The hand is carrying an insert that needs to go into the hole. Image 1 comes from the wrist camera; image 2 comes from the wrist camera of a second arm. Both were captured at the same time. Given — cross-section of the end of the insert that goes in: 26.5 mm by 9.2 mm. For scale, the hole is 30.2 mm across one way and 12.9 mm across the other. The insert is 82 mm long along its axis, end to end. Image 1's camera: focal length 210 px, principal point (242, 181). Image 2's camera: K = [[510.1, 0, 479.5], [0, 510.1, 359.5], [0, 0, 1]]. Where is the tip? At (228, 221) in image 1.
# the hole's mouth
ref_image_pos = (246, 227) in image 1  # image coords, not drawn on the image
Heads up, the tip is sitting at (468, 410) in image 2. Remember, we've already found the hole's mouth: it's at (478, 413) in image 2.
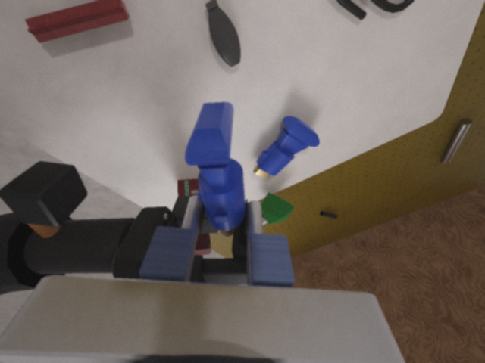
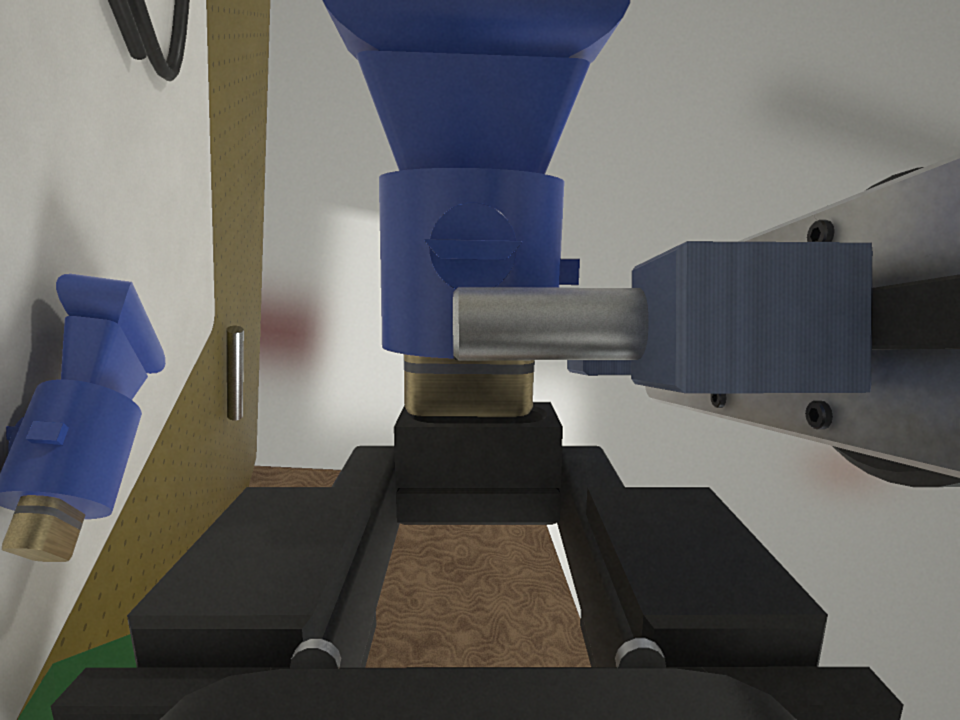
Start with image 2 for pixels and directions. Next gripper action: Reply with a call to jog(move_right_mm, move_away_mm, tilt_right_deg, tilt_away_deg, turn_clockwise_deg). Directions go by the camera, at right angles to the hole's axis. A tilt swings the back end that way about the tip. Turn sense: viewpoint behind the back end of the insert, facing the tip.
jog(2.1, 13.1, -1, -1, 2)

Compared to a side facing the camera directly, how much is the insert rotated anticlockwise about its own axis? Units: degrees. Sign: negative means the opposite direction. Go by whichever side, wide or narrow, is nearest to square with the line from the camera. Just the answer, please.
1.4
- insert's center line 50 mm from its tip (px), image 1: (219, 167)
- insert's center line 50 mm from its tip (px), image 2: (472, 155)
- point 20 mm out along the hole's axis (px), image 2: (478, 328)
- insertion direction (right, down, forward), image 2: [0.00, 0.98, 0.21]
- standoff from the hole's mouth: 4.9 mm
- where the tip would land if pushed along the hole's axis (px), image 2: (468, 432)
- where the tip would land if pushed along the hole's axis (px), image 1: (229, 226)

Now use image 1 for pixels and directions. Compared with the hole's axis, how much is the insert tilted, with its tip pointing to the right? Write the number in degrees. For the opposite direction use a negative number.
-1.1
